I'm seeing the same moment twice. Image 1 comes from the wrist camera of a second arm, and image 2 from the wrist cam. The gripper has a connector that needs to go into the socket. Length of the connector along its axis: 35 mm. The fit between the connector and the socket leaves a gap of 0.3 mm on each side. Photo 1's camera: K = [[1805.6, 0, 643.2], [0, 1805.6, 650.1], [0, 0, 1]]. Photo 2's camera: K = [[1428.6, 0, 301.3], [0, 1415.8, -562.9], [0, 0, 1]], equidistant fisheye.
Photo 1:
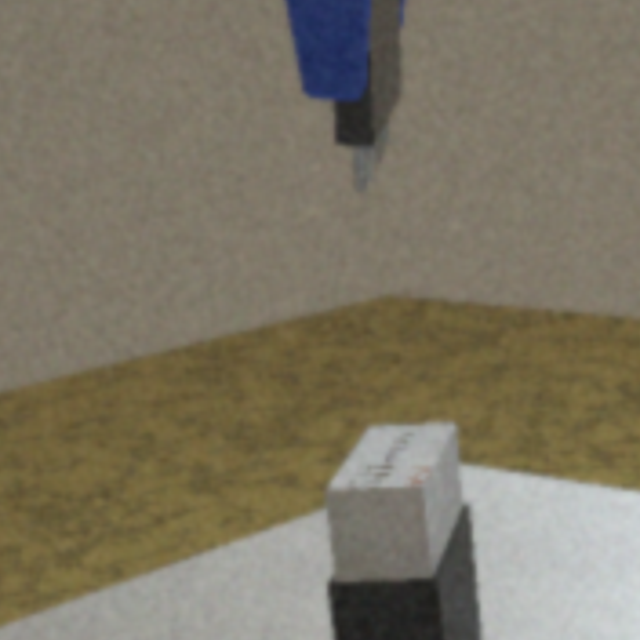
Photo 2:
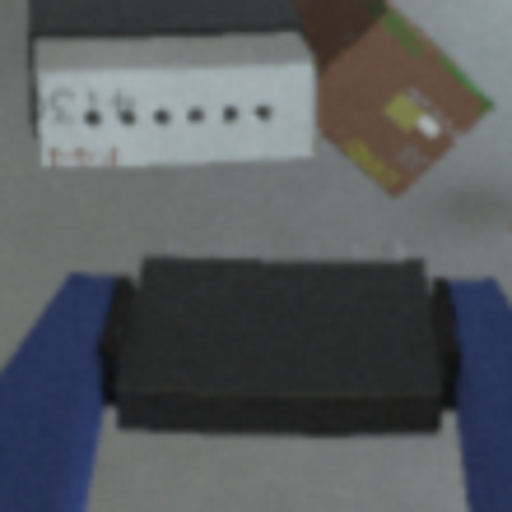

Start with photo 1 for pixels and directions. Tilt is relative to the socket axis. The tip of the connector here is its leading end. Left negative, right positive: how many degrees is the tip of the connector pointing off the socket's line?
-3°
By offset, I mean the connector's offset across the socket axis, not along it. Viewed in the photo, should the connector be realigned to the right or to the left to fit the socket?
Left
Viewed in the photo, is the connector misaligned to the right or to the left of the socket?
Right
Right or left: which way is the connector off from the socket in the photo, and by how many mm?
Right, 1 mm
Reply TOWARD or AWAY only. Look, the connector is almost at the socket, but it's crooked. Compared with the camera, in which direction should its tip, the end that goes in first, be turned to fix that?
TOWARD
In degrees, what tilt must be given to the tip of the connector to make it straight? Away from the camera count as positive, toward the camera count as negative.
-11°
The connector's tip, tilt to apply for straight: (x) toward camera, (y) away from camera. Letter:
x
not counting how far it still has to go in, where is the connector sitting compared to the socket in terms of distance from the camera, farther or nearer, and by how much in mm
farther, 8 mm
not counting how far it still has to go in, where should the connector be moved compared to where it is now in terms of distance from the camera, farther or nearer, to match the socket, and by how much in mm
nearer, 8 mm
